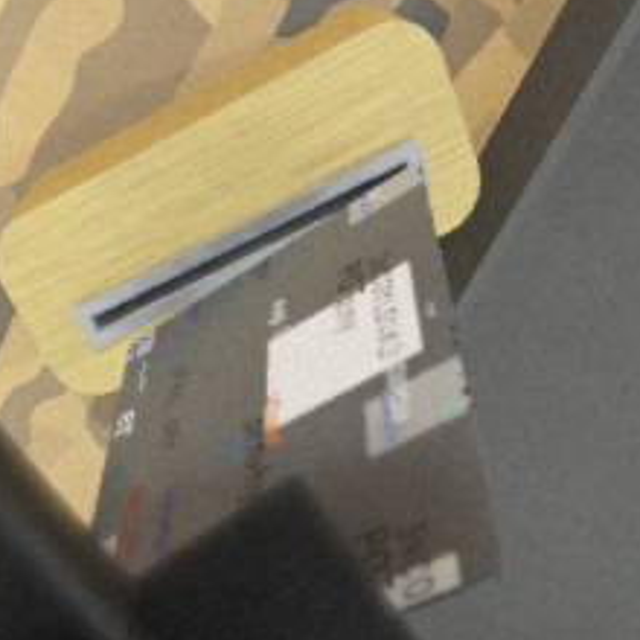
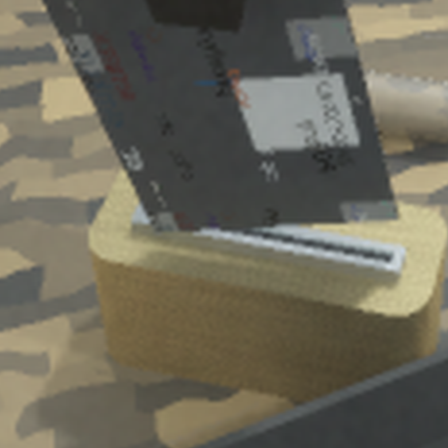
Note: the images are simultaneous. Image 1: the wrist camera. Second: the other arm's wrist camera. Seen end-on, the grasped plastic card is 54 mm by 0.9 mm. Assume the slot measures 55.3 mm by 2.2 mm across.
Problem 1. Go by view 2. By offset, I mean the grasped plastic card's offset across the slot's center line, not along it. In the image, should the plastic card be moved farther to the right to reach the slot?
No

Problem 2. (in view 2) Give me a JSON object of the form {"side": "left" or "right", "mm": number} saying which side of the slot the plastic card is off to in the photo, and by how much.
{"side": "right", "mm": 2}

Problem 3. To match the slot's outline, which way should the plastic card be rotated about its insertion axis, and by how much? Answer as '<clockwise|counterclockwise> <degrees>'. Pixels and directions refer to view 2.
clockwise 10

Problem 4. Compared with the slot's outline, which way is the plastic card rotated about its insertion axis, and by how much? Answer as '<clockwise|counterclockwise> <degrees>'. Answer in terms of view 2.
counterclockwise 10

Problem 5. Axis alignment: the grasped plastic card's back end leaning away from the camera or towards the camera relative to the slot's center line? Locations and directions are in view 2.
towards

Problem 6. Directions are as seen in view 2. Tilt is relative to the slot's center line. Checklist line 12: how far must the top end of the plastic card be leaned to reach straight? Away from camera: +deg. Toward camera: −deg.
6°

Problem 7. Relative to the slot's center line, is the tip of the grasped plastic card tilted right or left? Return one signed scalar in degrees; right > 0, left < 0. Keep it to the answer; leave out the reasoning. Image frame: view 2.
+11

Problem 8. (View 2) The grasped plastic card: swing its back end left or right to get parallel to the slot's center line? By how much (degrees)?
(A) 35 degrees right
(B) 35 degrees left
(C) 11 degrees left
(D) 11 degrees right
D

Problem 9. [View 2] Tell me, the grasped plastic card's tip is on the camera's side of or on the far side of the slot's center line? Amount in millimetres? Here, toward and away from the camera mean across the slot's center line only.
camera's side, 2 mm
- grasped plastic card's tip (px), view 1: [265, 260]
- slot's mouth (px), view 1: [246, 250]
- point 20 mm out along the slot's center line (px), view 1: [251, 286]
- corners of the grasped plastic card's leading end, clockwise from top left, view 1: [136, 338], [410, 165], [413, 170], [139, 342]
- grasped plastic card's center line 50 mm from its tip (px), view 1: [256, 453]
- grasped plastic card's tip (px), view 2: [276, 225]
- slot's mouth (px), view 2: [268, 233]
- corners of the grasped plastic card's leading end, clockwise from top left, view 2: [162, 229], [393, 217], [393, 221], [161, 233]
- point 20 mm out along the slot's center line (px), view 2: [265, 169]
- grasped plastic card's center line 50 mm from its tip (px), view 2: [219, 70]
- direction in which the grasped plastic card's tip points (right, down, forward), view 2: [0.12, 0.59, 0.80]
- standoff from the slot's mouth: 5 mm
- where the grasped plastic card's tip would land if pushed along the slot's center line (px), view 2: [277, 240]
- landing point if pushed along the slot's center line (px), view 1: [263, 252]

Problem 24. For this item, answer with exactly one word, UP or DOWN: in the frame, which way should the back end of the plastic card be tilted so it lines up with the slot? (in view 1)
UP

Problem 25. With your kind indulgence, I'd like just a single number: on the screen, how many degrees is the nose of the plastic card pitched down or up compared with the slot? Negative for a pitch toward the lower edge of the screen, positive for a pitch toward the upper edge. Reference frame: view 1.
+12°
